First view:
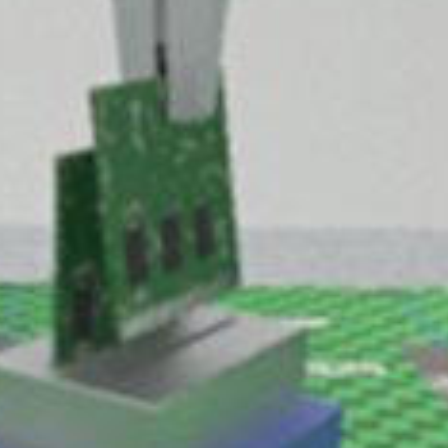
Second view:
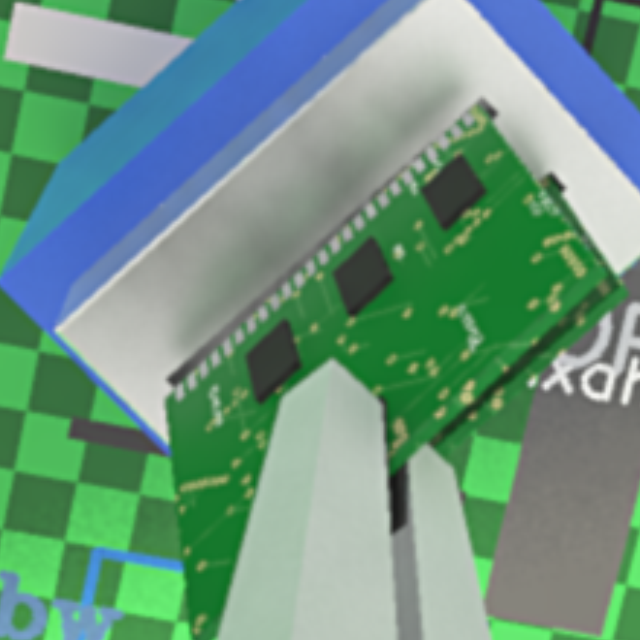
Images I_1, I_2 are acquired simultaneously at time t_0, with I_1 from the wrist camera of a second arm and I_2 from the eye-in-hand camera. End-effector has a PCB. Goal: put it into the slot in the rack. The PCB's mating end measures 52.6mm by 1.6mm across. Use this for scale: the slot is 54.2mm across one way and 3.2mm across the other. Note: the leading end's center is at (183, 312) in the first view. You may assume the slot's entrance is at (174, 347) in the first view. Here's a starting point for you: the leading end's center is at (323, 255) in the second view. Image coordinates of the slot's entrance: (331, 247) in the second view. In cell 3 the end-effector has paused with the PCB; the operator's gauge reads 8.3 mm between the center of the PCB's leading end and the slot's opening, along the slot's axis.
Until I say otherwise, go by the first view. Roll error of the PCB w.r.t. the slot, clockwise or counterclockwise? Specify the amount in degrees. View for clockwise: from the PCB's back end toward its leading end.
counterclockwise, 1.6°

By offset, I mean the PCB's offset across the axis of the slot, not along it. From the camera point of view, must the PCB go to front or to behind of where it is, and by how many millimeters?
To behind, 1.0 mm

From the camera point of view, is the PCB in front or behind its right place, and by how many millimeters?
In front, 1.0 mm

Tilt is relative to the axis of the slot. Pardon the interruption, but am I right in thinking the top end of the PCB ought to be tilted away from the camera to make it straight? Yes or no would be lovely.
No

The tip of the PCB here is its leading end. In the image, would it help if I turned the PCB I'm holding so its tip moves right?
No

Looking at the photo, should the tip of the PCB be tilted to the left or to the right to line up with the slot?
To the left.

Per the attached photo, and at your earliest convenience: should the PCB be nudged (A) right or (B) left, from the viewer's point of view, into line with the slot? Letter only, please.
B
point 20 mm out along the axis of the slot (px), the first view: (178, 257)
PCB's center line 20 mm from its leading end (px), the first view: (174, 219)
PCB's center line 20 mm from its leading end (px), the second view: (348, 325)
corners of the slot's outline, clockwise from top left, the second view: (164, 379), (482, 95), (499, 114), (182, 397)
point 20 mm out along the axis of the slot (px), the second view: (337, 296)
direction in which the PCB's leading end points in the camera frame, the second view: [-0.16, -0.26, 0.95]
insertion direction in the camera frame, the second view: [-0.05, -0.15, 0.99]
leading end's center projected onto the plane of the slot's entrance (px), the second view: (321, 237)
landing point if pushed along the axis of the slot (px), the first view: (182, 349)

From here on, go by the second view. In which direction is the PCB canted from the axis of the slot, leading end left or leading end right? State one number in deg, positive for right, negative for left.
-5.6

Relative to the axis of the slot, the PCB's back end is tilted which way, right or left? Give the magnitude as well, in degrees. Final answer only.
right, 5.6°

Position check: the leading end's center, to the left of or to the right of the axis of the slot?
left

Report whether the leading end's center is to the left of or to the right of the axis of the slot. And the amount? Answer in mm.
left, 1.1 mm
